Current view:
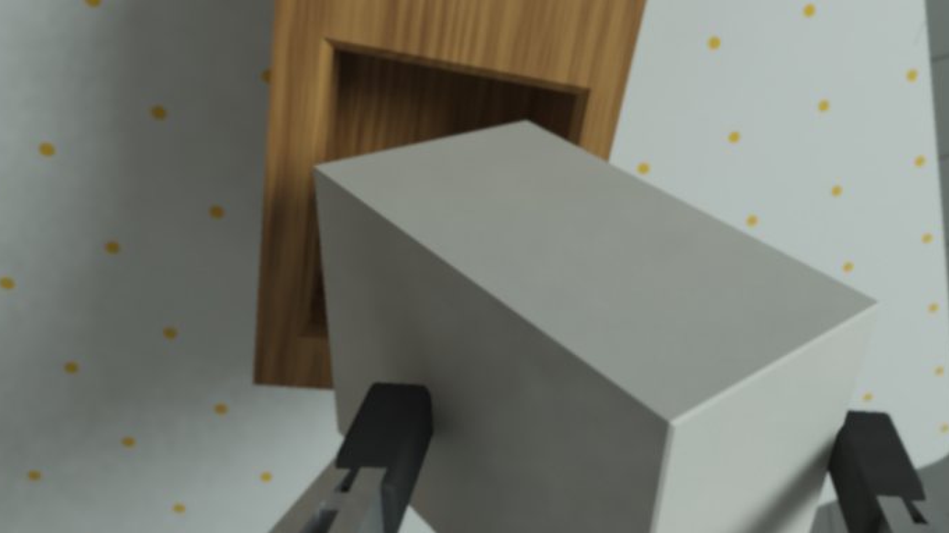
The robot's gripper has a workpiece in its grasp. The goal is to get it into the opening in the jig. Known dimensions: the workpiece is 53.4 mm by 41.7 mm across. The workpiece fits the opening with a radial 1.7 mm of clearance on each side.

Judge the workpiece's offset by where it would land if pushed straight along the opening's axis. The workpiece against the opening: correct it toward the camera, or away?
toward the camera
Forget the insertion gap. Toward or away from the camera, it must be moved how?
Toward the camera
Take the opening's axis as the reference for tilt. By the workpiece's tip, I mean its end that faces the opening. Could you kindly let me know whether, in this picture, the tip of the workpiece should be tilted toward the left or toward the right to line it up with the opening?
The tip should be tilted toward the right.
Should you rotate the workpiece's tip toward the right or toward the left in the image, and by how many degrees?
Toward the right, 32°
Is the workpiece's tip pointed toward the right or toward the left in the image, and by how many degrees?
Toward the left, 32°
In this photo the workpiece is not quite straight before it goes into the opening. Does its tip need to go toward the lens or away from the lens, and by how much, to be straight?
Away from the lens, 7°
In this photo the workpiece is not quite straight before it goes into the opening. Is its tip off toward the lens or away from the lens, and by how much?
Toward the lens, 7°
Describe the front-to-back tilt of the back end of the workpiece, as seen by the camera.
Leaning away from the camera
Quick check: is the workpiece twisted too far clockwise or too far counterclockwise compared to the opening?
counterclockwise
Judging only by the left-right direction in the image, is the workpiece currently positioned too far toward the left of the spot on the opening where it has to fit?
Yes
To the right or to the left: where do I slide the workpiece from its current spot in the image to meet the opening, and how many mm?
To the right, 2.6 mm
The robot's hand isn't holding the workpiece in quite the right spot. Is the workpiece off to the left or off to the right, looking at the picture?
It's off to the left.
